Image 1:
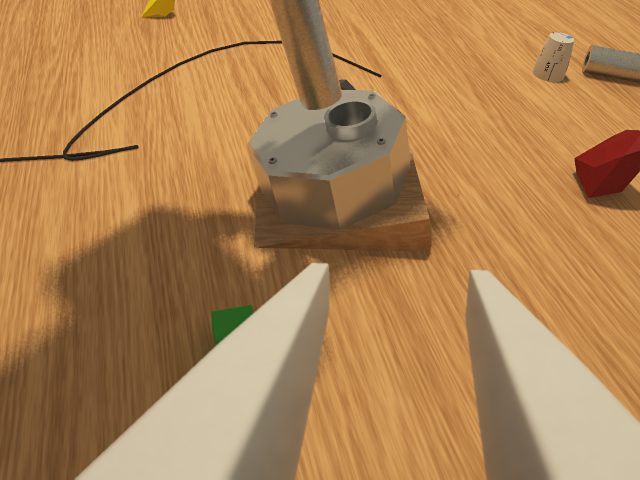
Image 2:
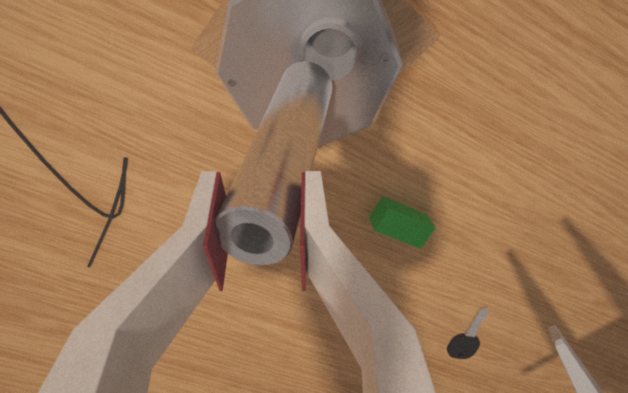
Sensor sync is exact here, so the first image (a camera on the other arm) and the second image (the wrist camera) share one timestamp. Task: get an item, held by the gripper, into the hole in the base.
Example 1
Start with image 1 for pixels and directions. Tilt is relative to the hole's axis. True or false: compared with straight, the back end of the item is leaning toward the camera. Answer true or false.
false
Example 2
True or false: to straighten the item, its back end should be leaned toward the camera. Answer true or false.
true
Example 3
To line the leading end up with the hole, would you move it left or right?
Right
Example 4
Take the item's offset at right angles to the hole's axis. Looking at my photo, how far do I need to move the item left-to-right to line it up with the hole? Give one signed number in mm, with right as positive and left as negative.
+13 mm
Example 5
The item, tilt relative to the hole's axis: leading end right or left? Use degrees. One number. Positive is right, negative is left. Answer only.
4
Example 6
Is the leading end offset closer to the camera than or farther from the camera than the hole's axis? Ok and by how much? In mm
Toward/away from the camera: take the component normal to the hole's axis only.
1 mm farther
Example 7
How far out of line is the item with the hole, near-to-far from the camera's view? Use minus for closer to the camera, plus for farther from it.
+1 mm
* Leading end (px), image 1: (321, 98)
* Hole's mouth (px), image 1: (349, 113)
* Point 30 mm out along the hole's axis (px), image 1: (340, 60)
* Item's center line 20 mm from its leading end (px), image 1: (311, 62)
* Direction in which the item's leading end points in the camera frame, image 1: [0.25, 0.73, 0.64]
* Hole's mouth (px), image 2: (329, 55)
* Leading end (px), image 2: (306, 86)
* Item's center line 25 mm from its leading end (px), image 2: (296, 115)
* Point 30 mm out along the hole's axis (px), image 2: (326, 86)
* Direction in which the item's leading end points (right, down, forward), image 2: [0.15, -0.64, 0.76]
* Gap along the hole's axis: 11 mm
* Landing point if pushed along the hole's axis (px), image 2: (308, 75)
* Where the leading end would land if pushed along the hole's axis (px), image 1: (325, 117)
